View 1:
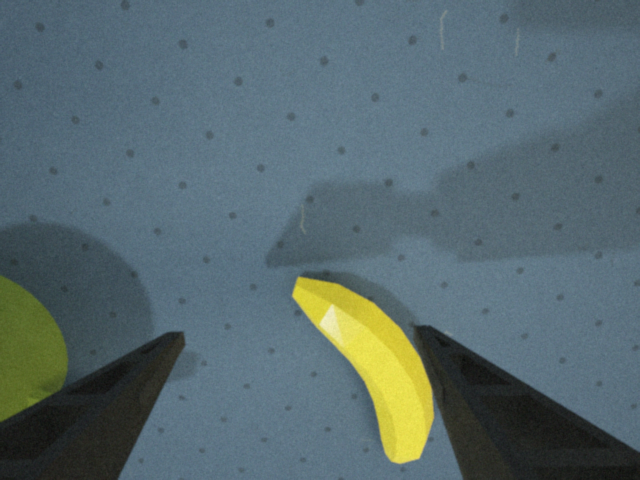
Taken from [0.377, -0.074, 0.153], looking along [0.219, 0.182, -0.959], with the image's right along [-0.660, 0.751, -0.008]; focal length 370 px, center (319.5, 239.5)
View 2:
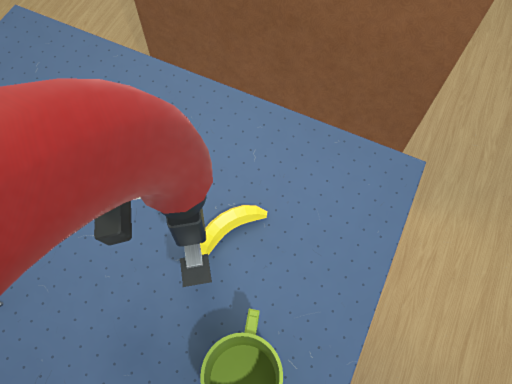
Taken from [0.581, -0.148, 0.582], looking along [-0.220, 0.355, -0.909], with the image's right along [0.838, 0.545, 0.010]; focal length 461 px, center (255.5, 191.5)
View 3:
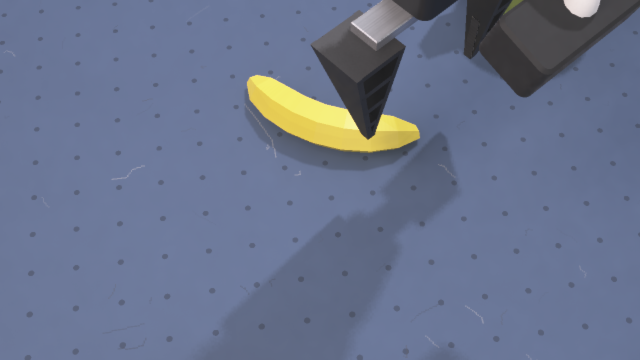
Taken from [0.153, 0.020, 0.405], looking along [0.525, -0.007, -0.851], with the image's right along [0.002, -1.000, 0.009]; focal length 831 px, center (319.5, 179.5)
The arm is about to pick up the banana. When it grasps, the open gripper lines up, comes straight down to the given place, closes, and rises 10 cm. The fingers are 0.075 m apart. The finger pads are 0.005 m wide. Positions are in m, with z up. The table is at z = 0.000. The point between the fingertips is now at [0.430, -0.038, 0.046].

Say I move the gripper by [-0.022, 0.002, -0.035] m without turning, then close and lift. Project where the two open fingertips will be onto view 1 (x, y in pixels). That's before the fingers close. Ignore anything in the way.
[250, 260] and [435, 254]

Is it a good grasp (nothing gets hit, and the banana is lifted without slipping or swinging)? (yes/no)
no
